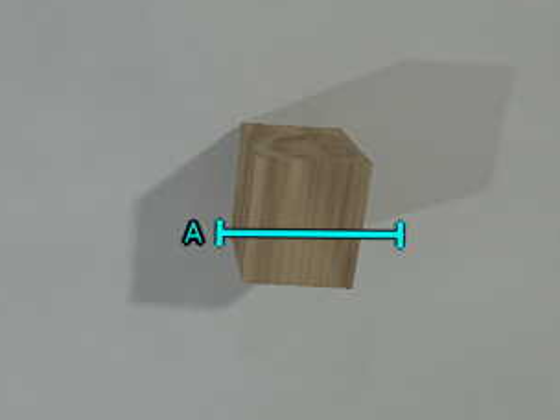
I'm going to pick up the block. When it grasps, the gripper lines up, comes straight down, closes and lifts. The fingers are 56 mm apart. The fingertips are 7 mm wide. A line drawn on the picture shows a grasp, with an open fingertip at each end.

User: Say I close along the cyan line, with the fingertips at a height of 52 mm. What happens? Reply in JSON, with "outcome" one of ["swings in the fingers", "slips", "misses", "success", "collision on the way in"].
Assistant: {"outcome": "misses"}
